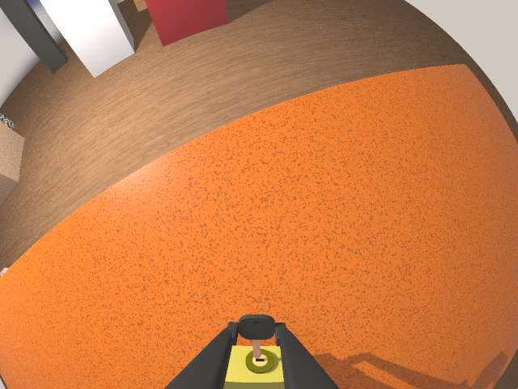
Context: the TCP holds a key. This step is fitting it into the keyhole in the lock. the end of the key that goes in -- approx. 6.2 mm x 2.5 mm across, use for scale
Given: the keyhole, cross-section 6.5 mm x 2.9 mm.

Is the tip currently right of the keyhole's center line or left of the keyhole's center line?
Left
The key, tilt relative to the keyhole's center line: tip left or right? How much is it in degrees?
Left, 0.4°
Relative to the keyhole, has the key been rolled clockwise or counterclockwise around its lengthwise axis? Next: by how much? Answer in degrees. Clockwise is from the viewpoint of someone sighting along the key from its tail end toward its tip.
Can't tell exactly from this view: somewhere between 16.0° clockwise and 21.0° counterclockwise. A closer look or another angle would help.
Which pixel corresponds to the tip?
(257, 357)
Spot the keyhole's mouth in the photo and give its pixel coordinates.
(260, 360)
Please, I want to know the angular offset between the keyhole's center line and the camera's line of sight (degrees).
27.5°
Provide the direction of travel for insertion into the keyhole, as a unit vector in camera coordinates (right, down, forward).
[0.01, 0.96, 0.28]
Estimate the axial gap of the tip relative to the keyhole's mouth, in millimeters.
6 mm
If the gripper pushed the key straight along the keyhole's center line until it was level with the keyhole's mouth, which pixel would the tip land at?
(257, 360)
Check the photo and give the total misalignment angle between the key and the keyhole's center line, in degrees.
3.4°
